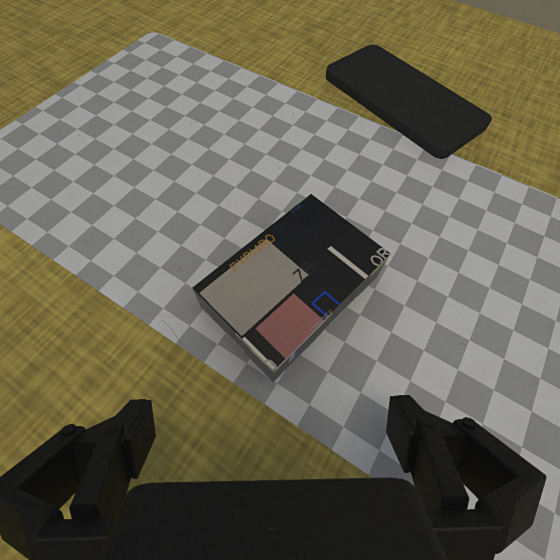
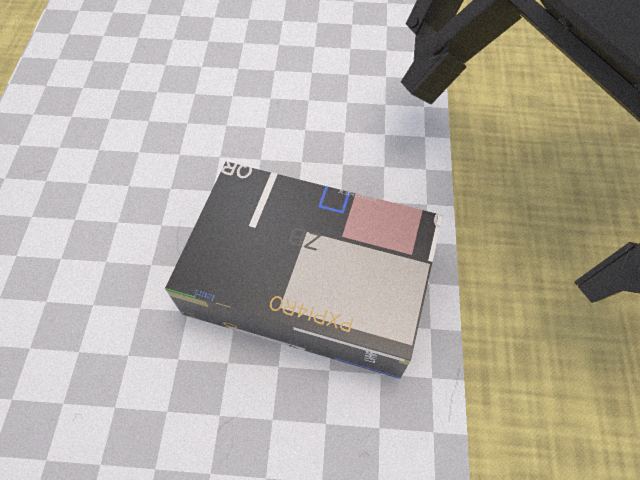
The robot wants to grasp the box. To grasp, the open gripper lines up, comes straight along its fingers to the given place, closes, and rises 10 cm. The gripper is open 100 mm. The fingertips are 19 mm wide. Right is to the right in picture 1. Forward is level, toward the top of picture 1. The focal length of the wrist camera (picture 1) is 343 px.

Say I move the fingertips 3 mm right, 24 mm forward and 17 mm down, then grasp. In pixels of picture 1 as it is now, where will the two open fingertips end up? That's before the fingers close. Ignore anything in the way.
(178, 371) and (376, 368)

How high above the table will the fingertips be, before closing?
21 mm

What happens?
It slips out as the fingers close.
